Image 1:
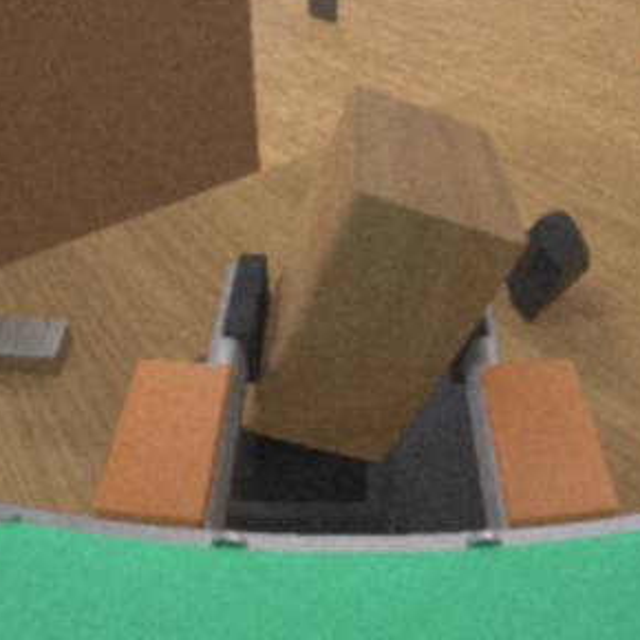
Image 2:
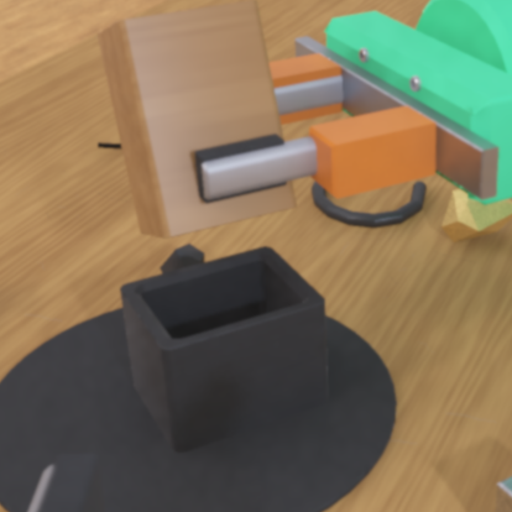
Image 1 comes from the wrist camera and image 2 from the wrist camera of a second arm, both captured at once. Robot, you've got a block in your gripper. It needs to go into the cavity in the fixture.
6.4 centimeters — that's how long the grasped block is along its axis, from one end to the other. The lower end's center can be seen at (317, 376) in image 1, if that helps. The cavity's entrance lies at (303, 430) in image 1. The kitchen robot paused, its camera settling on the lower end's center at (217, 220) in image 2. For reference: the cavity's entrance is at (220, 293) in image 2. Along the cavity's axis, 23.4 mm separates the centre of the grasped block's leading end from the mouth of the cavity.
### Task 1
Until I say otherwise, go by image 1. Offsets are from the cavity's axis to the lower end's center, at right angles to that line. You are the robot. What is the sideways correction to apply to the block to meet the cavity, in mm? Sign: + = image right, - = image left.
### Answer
-4.2 mm
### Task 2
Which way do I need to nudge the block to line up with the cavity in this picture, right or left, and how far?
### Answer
Left, 4.2 mm
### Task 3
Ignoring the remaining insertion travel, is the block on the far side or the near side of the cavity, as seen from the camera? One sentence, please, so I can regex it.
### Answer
It is on the near side.
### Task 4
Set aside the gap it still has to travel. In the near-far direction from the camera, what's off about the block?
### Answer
It's too near the camera.
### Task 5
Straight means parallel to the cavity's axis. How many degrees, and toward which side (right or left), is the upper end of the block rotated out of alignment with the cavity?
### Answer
21° to the right
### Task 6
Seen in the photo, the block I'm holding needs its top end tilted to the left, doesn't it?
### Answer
Yes
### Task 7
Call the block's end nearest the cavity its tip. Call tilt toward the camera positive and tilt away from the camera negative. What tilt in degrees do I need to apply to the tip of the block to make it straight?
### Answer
+2°
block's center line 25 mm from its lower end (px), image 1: (357, 302)
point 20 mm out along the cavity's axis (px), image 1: (299, 378)
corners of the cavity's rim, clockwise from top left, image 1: (247, 369), (365, 370), (371, 498), (231, 497)
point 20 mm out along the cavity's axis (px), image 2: (215, 237)
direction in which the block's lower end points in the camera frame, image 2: [0.19, 0.97, 0.14]
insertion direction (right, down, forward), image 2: [0.03, 0.88, 0.47]
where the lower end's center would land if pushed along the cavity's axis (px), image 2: (223, 284)
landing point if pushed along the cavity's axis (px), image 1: (320, 437)
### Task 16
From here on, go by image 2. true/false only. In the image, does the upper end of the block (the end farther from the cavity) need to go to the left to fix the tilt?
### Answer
false
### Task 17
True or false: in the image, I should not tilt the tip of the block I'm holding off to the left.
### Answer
False
